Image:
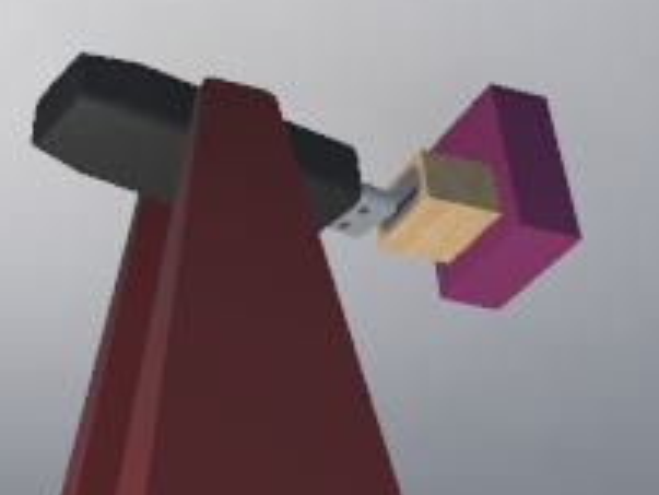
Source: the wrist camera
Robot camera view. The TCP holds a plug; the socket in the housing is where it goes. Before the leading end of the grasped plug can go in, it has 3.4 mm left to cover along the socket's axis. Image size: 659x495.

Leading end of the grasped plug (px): (376, 216)
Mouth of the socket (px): (399, 199)

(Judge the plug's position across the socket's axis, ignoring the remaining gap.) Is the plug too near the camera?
Yes

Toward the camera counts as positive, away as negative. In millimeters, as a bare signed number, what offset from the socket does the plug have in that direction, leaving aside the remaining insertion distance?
1.7

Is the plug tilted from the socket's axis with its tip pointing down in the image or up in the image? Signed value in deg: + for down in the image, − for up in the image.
6

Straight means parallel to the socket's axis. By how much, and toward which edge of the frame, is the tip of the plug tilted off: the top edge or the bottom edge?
6° toward the bottom edge
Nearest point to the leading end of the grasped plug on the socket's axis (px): (373, 193)
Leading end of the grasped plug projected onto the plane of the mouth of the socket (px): (403, 222)

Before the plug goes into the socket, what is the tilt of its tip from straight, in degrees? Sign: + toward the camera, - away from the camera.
-10°

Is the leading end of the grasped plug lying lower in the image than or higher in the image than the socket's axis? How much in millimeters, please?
Lower, 2.4 mm
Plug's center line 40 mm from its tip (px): (63, 101)
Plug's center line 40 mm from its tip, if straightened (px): (35, 140)
